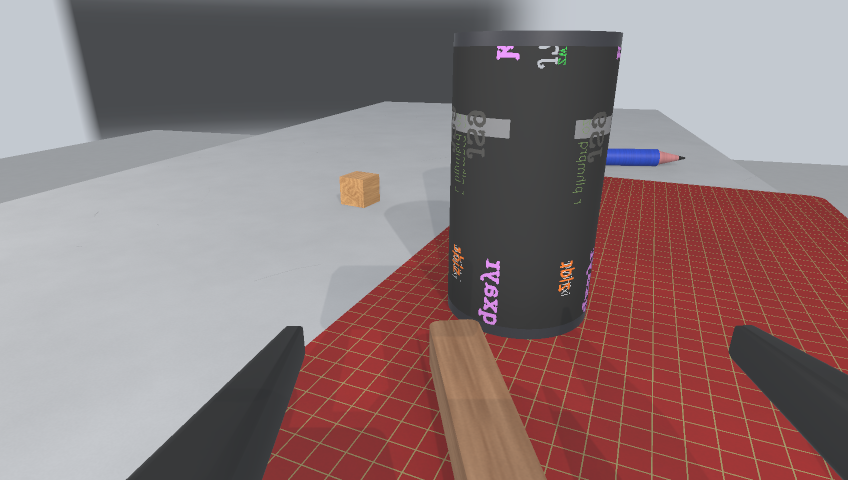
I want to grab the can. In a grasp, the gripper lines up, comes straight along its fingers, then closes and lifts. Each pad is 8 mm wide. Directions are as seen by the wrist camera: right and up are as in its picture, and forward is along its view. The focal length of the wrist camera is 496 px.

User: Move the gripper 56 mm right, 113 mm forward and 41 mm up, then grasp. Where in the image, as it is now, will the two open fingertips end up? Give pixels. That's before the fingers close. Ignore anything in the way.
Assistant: (497, 190) and (697, 191)

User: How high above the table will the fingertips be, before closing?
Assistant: 59 mm

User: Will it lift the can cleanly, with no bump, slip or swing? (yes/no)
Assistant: no
